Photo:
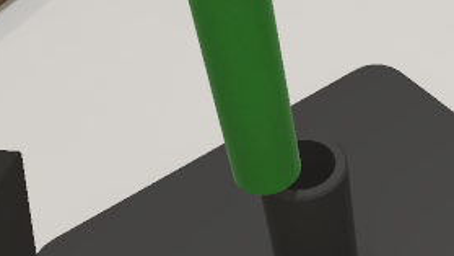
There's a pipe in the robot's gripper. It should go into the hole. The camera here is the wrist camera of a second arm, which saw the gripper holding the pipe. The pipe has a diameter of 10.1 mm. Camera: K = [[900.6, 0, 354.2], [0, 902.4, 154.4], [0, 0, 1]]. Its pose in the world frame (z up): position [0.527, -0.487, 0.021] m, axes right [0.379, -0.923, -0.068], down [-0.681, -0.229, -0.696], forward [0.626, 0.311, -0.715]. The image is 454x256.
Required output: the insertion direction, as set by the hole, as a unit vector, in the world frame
[0.00, 0.00, -1.00]

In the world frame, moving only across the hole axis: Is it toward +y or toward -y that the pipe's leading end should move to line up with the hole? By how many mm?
-y, 2.9 mm

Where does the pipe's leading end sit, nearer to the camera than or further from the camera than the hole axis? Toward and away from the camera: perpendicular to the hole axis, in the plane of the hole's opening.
Nearer

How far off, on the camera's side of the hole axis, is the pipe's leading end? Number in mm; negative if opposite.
2.8

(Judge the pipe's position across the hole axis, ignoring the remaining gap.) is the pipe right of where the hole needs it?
no

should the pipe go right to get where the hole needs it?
yes

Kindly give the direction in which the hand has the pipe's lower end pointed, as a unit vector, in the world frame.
[0.00, -0.01, -1.00]

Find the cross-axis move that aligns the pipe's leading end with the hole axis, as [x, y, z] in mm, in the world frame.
[5.2, -2.9, 0.0]

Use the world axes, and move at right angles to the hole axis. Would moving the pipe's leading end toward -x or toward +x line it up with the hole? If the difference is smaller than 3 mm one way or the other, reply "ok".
+x
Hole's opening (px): x=301, y=164
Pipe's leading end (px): x=267, y=169
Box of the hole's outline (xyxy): [267, 140, 335, 190]
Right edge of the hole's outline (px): x=335, y=158
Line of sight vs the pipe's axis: 44 deg
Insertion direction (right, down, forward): [0.07, 0.70, 0.72]
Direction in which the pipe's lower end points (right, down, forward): [0.08, 0.70, 0.71]
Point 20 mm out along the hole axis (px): x=285, y=63
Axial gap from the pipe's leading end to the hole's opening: 3.1 mm
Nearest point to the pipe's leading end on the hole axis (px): x=299, y=150
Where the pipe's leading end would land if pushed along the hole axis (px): x=269, y=183
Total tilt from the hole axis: 1 deg
